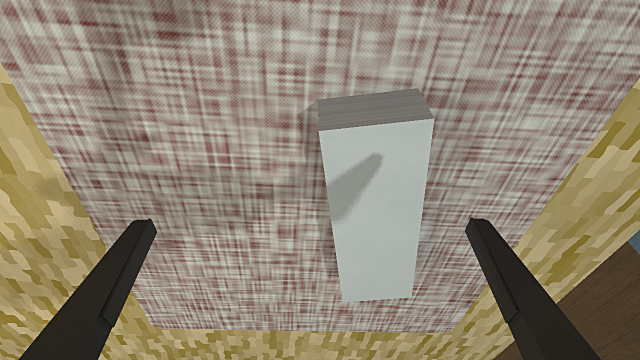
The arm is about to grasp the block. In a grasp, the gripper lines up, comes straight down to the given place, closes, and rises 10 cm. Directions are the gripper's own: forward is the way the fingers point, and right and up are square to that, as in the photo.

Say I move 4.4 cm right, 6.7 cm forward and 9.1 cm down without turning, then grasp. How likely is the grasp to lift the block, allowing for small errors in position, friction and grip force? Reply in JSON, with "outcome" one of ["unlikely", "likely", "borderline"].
{"outcome": "borderline"}
